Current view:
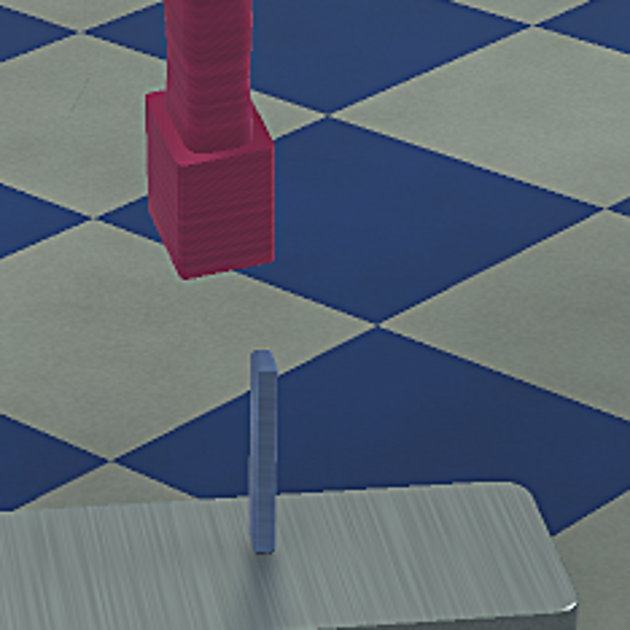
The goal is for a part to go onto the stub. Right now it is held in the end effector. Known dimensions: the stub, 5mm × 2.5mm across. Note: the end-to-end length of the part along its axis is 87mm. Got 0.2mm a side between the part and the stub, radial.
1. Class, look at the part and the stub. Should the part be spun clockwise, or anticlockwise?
clockwise
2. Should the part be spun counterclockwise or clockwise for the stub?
Clockwise
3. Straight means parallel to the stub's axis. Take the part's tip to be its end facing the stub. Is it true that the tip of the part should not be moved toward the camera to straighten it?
No
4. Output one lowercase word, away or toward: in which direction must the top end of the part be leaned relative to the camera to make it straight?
away
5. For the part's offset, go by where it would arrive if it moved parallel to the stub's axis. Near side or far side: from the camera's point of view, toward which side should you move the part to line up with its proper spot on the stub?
Near side
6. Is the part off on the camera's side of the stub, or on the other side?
the other side
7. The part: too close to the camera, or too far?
Too far
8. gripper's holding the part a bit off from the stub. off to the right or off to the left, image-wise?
to the left
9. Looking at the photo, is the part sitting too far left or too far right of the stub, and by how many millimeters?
Too far left, 6 mm
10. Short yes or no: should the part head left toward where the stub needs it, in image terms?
No
